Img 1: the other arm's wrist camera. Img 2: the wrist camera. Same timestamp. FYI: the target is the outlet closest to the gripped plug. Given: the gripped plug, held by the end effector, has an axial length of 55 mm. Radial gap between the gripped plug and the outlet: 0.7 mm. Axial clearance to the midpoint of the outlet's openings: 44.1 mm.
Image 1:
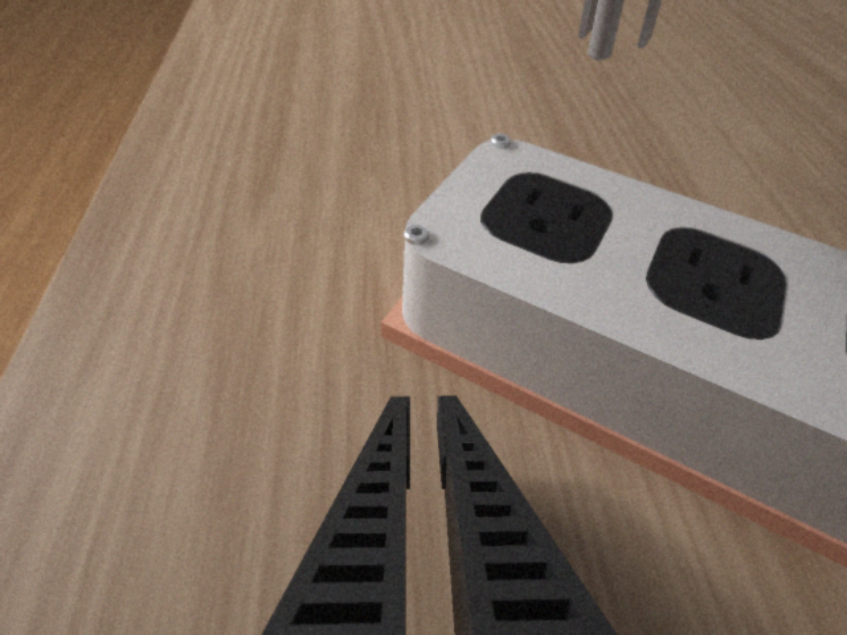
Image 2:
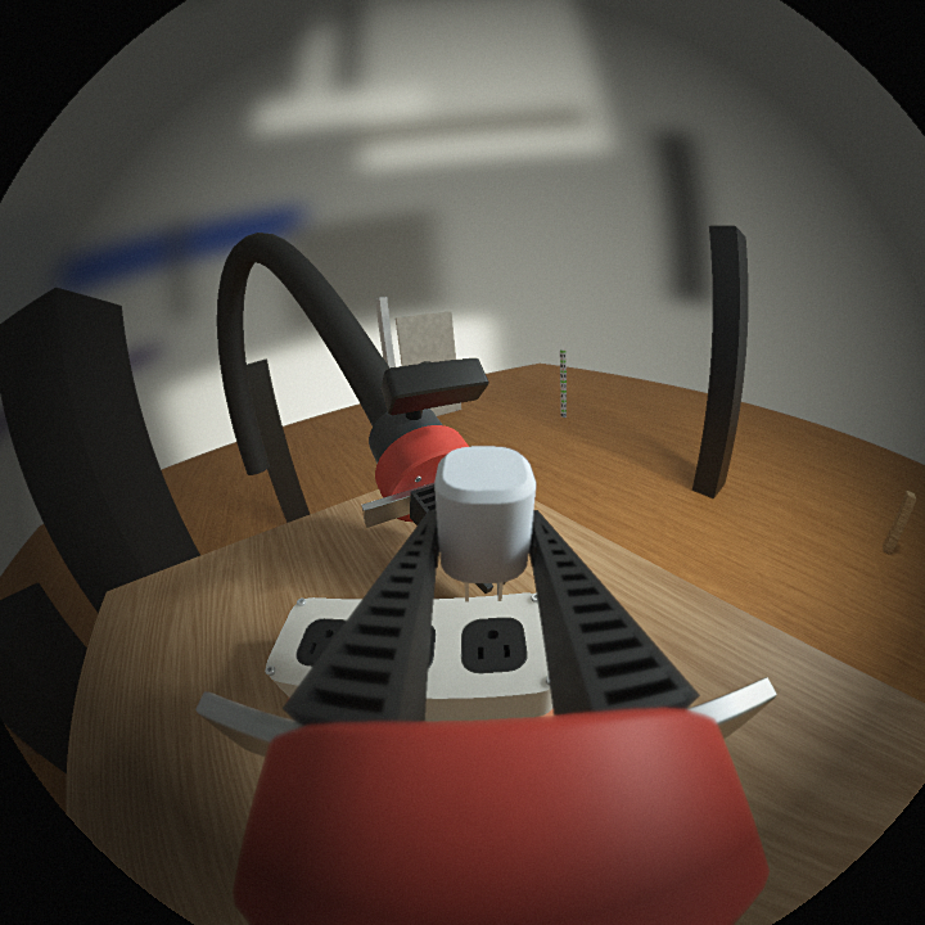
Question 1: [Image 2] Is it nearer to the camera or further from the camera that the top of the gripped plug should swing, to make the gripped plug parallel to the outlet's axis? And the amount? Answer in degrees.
further, 1°

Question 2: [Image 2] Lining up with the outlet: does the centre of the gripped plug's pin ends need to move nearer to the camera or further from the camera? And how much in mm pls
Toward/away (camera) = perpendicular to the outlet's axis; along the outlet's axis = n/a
further, 1 mm

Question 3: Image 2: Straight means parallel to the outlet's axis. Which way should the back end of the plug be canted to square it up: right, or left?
It should be canted left.
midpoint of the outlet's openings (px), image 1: (548, 214)
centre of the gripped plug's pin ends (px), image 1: (607, 47)
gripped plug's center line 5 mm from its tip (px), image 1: (613, 21)
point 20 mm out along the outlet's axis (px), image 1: (567, 149)
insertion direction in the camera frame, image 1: [-0.06, 0.64, 0.76]
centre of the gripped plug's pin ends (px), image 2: (482, 587)
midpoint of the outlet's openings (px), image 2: (493, 643)
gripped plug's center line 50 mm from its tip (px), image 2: (484, 479)
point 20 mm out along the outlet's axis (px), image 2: (490, 619)
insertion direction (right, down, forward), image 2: [0.08, 0.91, 0.42]
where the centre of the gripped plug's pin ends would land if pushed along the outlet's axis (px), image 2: (490, 646)
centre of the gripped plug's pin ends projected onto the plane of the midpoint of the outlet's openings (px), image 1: (555, 213)
